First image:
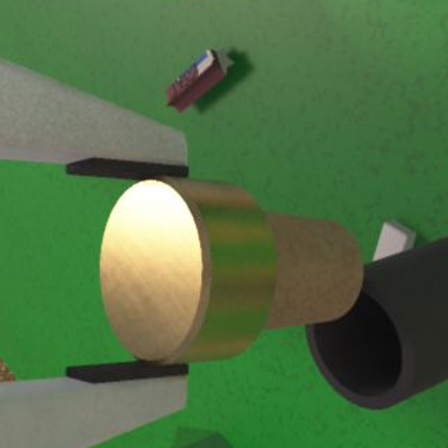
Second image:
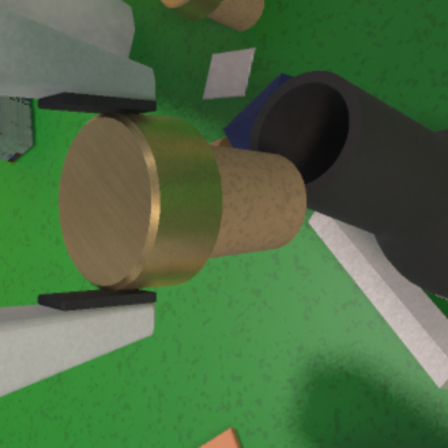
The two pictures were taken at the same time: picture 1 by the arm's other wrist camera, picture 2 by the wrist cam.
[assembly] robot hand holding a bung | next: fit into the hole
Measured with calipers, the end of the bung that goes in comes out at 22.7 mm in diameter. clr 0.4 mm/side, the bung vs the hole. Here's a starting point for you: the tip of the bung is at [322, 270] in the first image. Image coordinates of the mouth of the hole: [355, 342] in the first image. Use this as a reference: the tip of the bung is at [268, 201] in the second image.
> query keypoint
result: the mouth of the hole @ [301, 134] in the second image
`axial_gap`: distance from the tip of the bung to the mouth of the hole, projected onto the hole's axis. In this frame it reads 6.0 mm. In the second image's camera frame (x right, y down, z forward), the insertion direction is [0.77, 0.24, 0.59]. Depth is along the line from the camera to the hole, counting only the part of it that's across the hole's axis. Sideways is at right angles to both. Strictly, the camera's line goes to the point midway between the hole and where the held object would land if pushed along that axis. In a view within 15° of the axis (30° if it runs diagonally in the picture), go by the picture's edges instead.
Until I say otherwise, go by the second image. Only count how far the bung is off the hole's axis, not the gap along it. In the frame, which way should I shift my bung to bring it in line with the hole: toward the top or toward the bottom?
top
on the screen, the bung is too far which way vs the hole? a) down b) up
a
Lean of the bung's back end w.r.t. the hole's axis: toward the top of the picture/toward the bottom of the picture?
Down
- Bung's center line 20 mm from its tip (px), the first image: [246, 270]
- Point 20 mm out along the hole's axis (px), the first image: [281, 371]
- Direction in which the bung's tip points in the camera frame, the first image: [0.84, 0.00, 0.54]
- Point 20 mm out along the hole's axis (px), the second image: [240, 104]
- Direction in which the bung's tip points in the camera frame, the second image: [0.84, 0.00, 0.54]
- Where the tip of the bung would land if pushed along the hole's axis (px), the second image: [286, 208]
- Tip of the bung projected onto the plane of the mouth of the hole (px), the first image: [343, 263]
